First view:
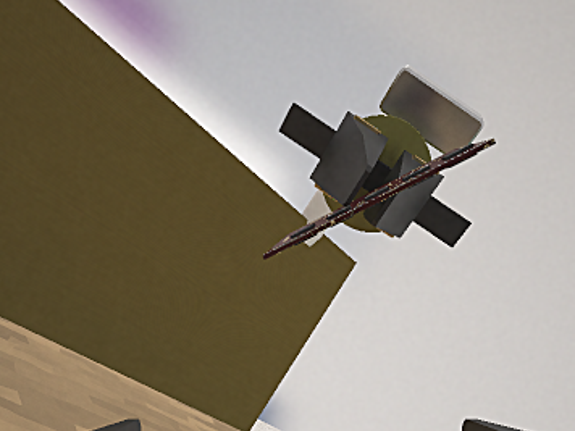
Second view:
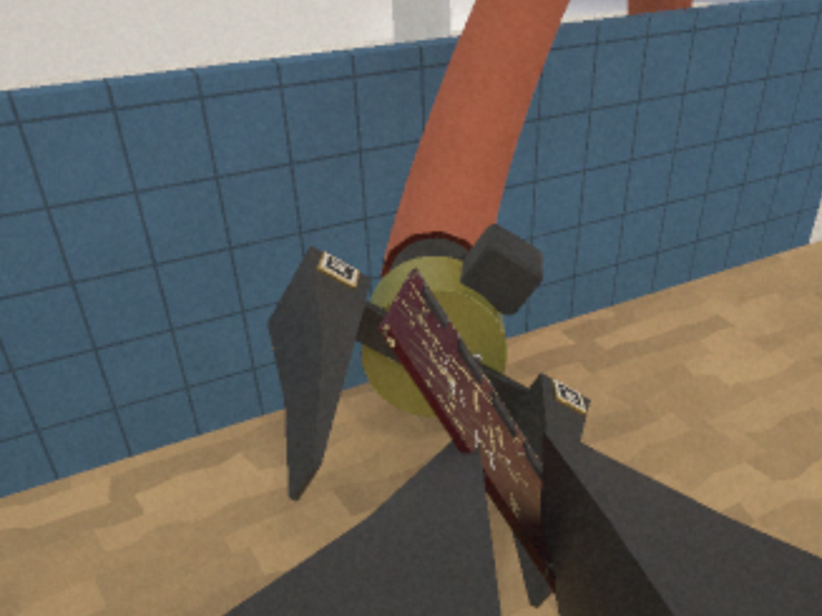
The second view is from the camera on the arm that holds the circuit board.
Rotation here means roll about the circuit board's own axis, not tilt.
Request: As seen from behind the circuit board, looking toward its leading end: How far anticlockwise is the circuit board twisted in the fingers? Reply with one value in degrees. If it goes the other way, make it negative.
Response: 32.0

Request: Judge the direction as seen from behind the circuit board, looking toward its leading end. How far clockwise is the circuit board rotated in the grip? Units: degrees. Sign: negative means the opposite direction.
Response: -32.0

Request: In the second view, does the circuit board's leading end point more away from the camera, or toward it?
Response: away

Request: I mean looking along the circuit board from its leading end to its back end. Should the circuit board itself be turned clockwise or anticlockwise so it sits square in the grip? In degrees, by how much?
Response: anticlockwise, 32.0°
